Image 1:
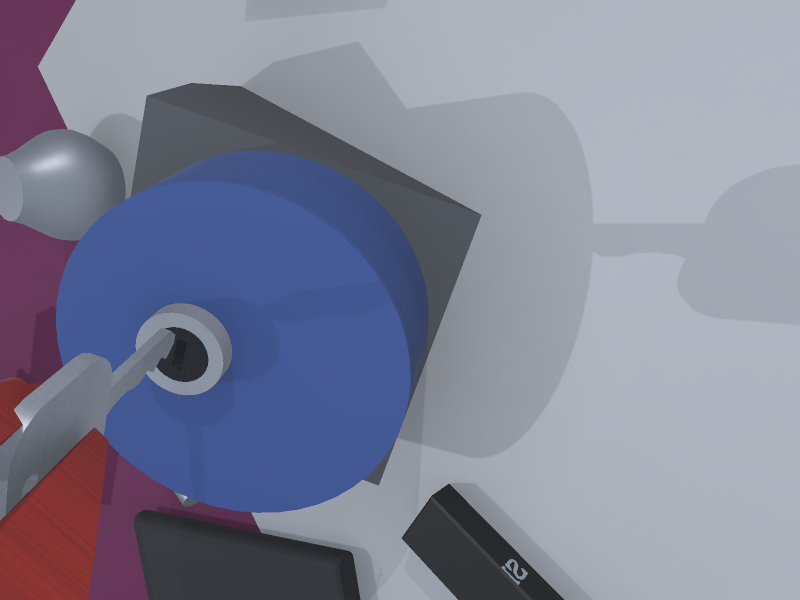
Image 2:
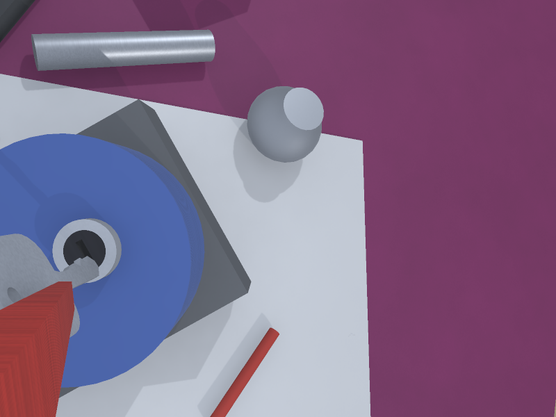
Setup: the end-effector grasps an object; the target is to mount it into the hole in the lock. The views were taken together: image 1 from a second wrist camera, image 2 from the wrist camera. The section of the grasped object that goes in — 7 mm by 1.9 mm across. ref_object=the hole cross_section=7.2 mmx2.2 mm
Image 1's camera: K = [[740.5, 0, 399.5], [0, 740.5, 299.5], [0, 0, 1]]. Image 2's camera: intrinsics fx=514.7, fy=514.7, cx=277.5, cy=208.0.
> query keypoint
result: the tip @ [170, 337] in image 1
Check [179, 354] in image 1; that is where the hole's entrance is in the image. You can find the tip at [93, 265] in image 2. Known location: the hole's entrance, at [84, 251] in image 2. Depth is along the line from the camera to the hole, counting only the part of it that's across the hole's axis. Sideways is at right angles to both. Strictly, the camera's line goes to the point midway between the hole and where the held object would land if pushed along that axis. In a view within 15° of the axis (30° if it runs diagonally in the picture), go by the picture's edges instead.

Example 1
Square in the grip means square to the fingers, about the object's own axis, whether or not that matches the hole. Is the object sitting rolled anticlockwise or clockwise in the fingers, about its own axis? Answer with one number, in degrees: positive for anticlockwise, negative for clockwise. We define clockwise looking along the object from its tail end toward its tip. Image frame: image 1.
+31

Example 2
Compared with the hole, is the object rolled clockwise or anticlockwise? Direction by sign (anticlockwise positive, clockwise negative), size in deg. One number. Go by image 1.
+1

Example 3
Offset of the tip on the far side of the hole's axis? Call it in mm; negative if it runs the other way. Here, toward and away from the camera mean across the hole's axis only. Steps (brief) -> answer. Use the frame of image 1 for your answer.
Image 1: tip at [170, 337], hole at [179, 354]
Image 2: tip at [93, 265], hole at [84, 251]
Let g be the gap along the axis, d the offset away from image 1's camera, and s the offset to the right in image 1
s ≈ -3.8 mm
In image 1 it looks -1.4 mm out along the axis: 0.61 g + 0.8 d + 0.02 s = -1.4
In image 2 it looks 4.9 mm across the axis (down is positive): -0.97 d - 0.25 s = 4.9
Solving: g = 3.2 mm, d = -4.1 mm
=> -4.1

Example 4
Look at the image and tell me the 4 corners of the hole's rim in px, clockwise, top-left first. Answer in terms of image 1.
[177, 338], [187, 342], [181, 370], [171, 367]

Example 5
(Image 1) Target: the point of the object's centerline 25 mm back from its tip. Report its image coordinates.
[106, 399]

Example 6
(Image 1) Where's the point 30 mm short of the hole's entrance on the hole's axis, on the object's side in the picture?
[104, 432]

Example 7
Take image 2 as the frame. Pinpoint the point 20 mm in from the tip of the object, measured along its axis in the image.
[66, 276]

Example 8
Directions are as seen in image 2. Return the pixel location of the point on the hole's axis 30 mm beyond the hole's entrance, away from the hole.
[38, 265]

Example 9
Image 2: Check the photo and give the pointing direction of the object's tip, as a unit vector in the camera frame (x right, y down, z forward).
[0.00, -0.03, 1.00]

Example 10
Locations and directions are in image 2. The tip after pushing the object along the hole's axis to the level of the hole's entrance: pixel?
[97, 264]

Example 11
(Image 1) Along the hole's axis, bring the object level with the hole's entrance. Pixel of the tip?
[176, 331]

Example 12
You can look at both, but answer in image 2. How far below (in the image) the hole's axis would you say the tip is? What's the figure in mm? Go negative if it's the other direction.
+5.0

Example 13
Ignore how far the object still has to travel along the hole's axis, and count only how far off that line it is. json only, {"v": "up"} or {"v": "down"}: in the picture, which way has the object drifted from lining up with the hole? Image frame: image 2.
{"v": "down"}
